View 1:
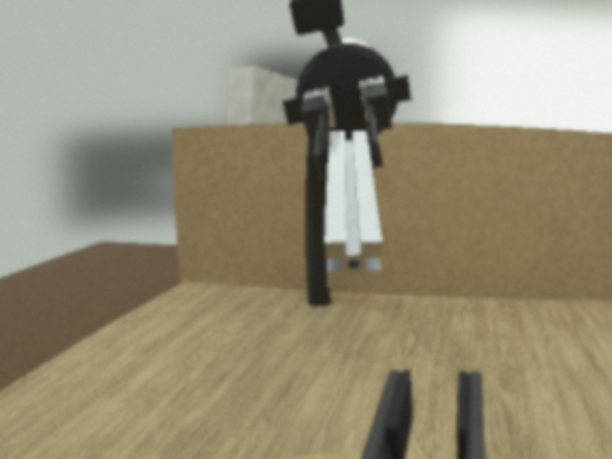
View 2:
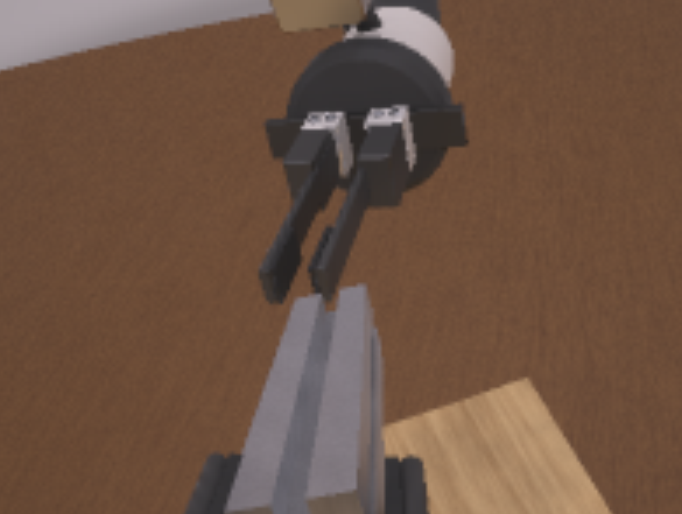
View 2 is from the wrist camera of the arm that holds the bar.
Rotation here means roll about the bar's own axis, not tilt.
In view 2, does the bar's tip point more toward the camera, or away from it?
Away
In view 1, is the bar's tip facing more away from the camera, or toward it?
Toward
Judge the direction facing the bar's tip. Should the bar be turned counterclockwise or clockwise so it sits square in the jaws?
Counterclockwise
